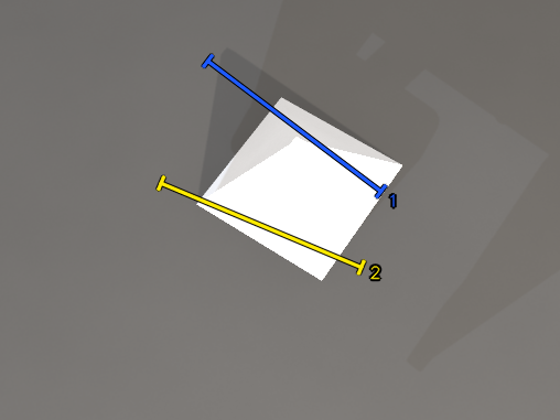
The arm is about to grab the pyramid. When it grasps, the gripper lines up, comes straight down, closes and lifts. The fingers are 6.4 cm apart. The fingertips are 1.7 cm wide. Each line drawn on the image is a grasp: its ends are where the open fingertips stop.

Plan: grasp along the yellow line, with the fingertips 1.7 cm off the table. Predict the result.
The fingers miss it, and close on air.
